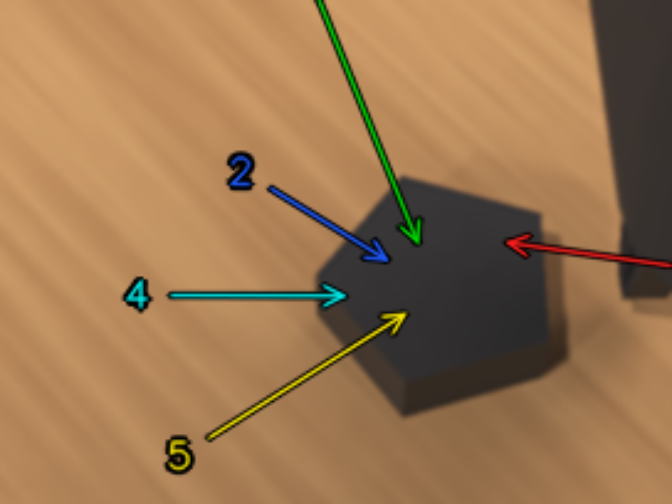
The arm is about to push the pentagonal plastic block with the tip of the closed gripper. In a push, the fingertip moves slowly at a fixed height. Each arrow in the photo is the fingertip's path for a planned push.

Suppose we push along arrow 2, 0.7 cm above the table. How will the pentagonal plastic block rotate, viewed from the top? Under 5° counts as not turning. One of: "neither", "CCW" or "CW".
neither
